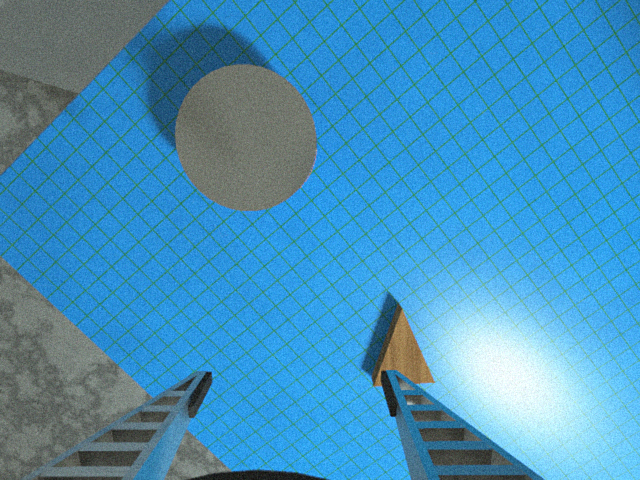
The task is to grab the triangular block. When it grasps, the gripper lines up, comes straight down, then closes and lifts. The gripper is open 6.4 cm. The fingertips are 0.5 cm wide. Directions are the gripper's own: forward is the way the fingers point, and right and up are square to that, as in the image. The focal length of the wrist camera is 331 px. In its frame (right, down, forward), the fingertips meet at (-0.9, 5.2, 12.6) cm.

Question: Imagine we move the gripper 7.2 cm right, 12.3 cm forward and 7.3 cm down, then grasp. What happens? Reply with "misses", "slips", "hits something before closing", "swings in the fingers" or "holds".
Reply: holds

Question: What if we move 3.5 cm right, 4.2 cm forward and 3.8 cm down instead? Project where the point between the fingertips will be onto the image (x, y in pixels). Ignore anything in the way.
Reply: (369, 391)

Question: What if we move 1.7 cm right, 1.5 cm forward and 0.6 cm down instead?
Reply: (338, 367)

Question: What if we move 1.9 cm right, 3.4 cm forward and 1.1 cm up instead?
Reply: (341, 312)

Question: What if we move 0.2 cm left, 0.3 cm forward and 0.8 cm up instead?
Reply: (291, 352)

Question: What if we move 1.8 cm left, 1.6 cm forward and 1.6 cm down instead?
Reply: (259, 385)

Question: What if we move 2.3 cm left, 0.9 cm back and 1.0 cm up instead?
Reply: (228, 365)

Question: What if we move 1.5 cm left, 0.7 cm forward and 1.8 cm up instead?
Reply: (259, 324)

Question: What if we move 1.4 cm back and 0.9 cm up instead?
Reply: (292, 377)
